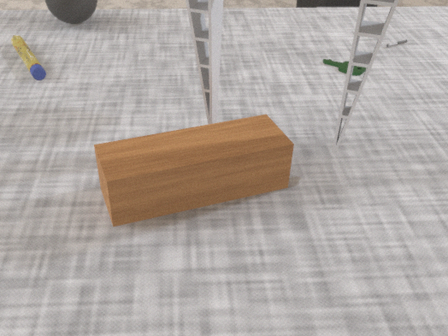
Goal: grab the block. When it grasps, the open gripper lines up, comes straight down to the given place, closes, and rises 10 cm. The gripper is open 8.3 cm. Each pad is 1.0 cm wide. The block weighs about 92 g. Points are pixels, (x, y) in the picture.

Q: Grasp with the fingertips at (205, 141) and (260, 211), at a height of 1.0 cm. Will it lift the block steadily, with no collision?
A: Yes
